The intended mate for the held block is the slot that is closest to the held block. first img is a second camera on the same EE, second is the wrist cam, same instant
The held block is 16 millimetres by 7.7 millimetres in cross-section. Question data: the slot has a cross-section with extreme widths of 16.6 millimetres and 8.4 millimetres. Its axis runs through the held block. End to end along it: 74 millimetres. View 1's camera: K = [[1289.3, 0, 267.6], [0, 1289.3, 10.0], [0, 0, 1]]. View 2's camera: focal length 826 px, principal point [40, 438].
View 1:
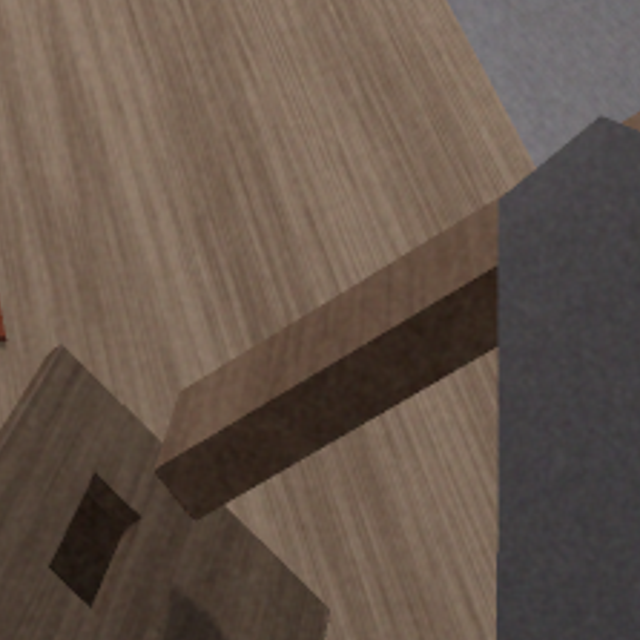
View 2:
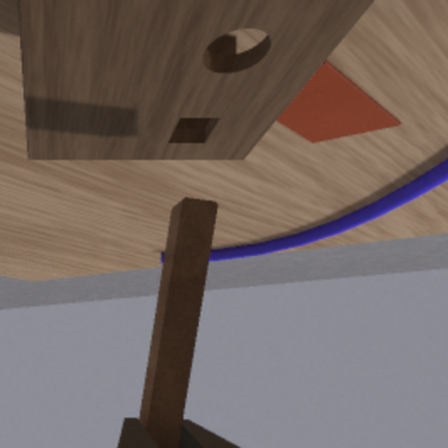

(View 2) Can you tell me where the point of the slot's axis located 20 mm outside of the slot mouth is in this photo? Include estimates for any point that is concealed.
[191, 223]

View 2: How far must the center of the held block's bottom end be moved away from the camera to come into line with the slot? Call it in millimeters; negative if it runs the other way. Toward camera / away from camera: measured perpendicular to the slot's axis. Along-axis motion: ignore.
-3.4

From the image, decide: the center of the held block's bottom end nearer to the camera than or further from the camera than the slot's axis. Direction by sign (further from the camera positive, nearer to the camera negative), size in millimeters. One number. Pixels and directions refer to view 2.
3.4

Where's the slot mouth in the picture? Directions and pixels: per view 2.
[193, 130]

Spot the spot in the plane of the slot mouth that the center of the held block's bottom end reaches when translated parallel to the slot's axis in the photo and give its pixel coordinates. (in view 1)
[99, 516]

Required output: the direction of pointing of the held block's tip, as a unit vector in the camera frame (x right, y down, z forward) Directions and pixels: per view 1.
[-0.80, 0.55, 0.23]

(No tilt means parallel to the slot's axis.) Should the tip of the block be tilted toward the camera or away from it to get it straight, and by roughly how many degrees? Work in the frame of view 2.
Away from the camera, 5°

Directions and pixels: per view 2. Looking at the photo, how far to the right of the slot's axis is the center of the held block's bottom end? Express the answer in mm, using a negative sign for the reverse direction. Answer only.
0.5

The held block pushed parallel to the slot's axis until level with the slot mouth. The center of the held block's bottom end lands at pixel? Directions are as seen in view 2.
[195, 135]

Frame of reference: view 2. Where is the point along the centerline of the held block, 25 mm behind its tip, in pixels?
[176, 315]

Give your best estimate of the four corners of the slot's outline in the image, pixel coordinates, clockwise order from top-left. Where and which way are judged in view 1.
[95, 471], [141, 517], [100, 617], [48, 567]

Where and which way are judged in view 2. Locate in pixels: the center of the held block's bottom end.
[194, 203]

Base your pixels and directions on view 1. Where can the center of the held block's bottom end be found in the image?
[183, 455]

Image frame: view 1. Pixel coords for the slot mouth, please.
[97, 541]

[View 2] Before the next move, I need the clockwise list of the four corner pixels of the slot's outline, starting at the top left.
[180, 117], [220, 117], [204, 143], [168, 142]

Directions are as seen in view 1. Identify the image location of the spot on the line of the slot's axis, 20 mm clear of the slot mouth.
[213, 458]

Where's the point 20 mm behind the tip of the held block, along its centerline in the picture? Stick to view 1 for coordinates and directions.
[321, 373]
